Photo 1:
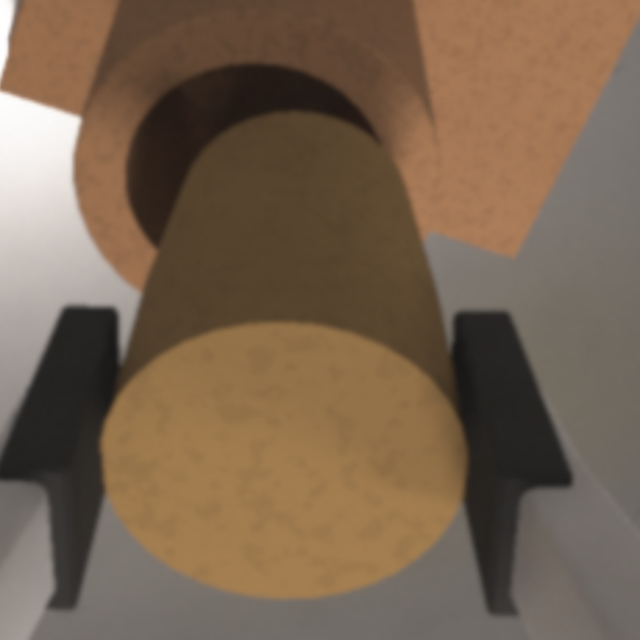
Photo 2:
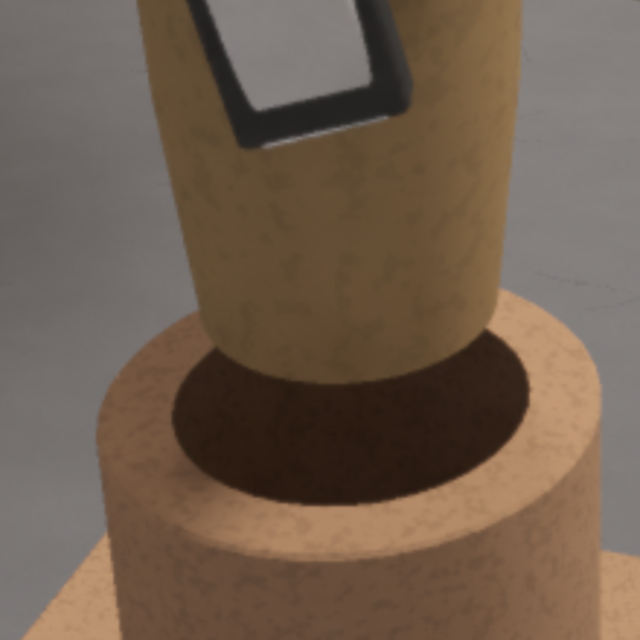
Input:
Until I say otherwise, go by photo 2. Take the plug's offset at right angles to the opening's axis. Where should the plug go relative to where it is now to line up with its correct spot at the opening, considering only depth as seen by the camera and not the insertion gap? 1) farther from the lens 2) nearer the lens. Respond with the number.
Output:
2
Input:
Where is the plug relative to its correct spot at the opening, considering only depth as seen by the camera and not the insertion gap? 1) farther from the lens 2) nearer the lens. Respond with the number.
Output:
1
